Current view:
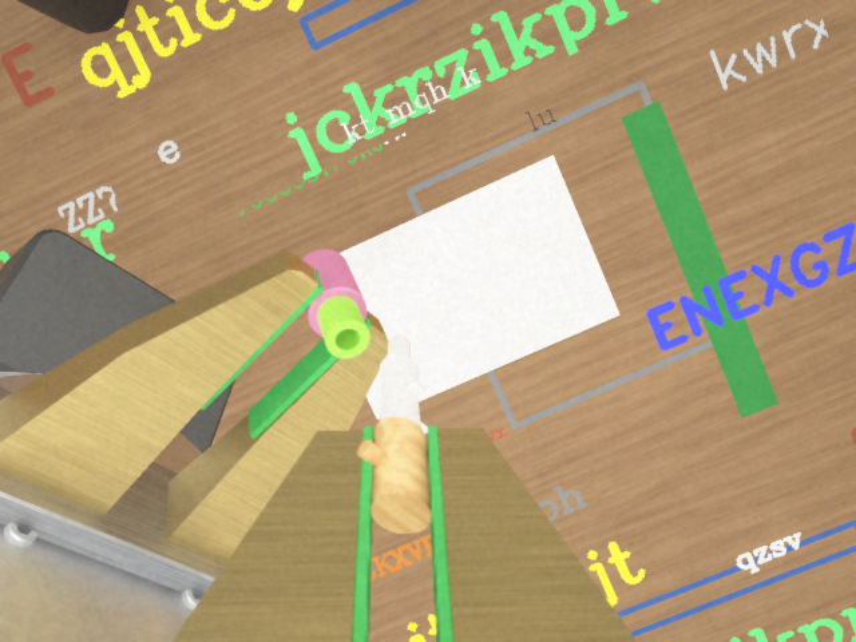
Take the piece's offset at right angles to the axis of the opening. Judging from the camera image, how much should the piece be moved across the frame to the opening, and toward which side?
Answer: 7.3 mm toward the left
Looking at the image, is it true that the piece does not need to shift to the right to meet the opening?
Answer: Yes
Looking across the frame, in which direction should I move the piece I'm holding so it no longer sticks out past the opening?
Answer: To the left.
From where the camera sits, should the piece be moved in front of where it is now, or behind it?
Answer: in front
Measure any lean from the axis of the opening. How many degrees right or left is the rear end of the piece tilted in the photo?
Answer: 14.9° left.
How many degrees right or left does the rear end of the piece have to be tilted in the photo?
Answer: 14.9° right.
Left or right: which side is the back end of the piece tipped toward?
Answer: Left
